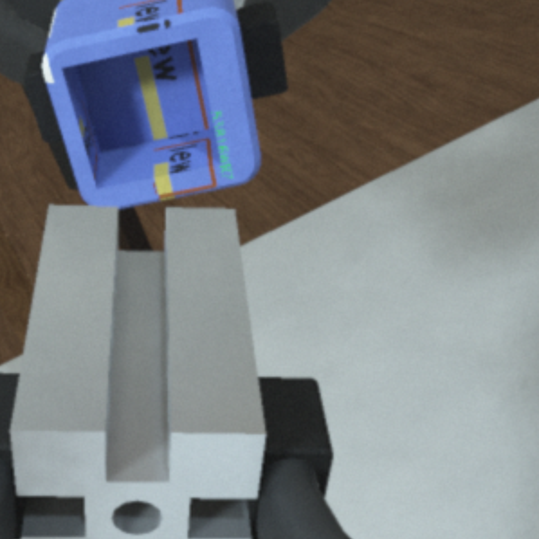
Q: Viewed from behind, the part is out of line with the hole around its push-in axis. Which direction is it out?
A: Clockwise
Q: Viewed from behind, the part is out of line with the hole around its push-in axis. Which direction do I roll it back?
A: Counterclockwise
